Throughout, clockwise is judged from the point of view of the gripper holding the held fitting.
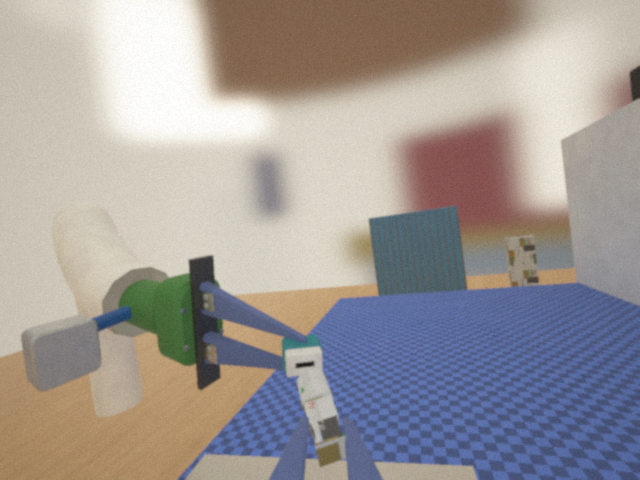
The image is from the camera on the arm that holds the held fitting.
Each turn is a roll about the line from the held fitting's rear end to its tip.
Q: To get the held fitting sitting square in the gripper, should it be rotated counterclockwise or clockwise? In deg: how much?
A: Clockwise, 11 deg
